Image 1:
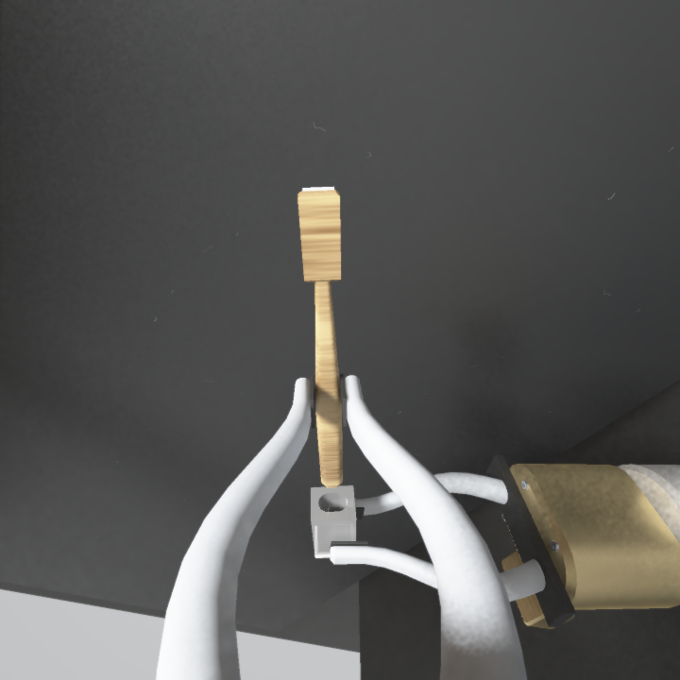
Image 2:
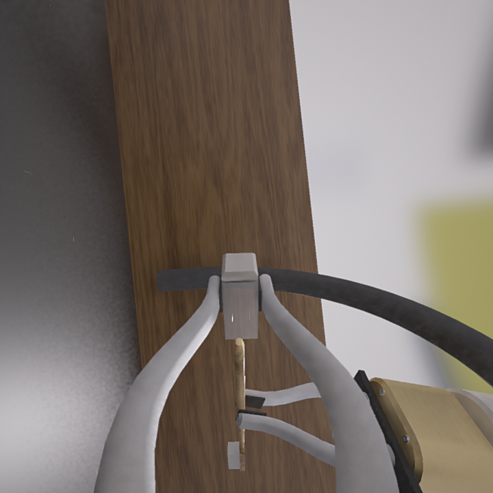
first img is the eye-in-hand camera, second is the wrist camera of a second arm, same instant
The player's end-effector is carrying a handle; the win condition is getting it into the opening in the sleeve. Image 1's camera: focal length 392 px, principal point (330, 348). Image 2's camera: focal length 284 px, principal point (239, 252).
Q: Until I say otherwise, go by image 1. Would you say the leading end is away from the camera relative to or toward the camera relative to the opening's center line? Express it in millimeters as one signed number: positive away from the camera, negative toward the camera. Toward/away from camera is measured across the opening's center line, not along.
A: +1.6
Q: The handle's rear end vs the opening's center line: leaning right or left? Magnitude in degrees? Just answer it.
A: 0°
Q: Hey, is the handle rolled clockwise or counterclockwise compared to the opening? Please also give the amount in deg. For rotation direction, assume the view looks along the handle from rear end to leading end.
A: 0°
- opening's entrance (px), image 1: (332, 502)
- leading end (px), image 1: (332, 484)
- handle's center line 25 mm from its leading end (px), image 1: (330, 451)
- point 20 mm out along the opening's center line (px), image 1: (331, 478)
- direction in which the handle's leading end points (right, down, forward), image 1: [0.03, 0.79, 0.61]
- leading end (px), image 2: (238, 341)
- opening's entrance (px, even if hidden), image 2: (241, 324)
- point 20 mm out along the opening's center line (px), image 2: (241, 350)
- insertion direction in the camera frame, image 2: [-0.02, -0.88, -0.47]
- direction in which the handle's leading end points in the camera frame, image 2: [-0.02, -0.88, -0.47]
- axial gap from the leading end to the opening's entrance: 12.6 mm
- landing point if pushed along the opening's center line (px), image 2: (238, 325)
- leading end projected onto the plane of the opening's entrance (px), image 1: (332, 499)
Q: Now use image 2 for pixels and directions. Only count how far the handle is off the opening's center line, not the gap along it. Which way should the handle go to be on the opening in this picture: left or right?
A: right
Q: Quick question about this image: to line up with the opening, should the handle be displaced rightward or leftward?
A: It should be displaced rightward.
